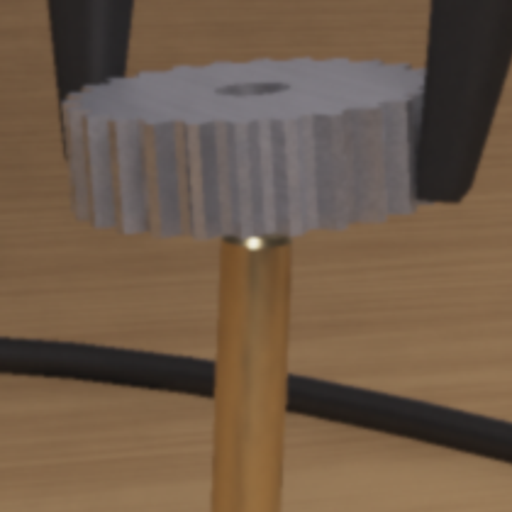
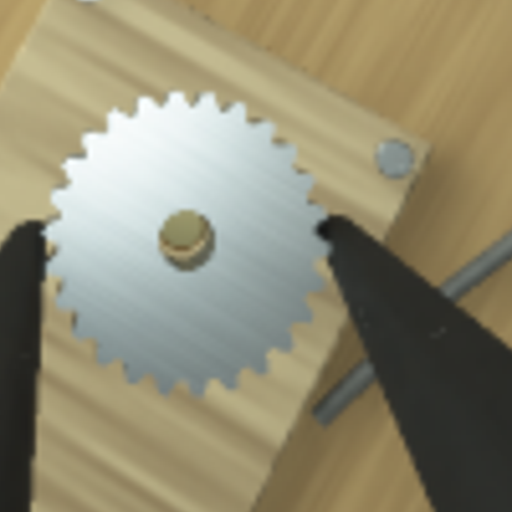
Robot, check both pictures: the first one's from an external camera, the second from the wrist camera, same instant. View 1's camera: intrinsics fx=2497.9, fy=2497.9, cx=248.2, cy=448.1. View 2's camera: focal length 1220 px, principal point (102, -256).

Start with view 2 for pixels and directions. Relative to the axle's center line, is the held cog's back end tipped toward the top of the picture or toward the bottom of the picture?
Up
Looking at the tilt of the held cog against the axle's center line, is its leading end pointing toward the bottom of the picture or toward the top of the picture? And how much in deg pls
3° down
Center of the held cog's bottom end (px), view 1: (258, 197)
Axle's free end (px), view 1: (257, 232)
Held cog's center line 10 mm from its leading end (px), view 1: (252, 89)
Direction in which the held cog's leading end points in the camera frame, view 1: [0.06, 0.95, 0.30]
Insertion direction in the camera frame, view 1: [-0.04, 0.95, 0.30]
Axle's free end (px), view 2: (181, 224)
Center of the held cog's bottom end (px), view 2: (180, 229)
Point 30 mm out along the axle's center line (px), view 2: (180, 276)
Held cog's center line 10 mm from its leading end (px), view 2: (187, 240)
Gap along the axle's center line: 3.4 mm
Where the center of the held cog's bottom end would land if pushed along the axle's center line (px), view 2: (180, 224)
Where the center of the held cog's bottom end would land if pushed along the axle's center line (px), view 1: (257, 232)
